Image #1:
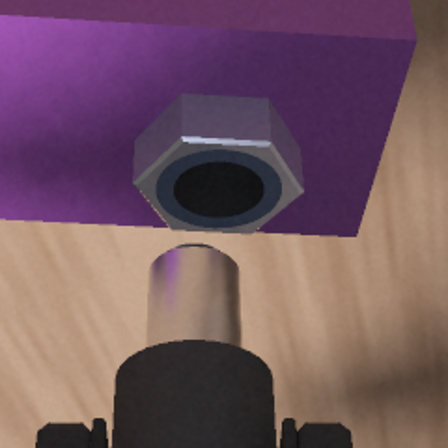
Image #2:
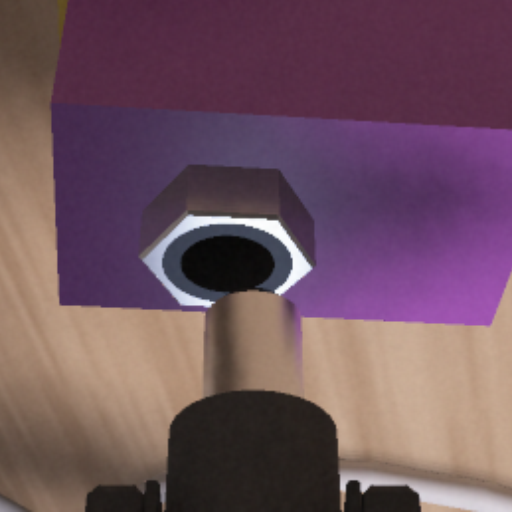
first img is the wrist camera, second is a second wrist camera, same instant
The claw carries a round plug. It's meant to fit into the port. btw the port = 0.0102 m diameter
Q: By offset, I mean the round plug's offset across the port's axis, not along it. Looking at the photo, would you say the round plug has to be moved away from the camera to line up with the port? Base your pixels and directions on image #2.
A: Yes
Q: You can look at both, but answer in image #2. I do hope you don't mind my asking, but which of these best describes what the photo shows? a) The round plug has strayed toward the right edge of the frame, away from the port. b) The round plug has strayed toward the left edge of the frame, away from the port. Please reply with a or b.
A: a
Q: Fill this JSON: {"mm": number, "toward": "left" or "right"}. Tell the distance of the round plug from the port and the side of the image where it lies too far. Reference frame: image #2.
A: {"mm": 2.7, "toward": "right"}
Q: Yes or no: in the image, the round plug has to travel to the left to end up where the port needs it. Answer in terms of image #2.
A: Yes
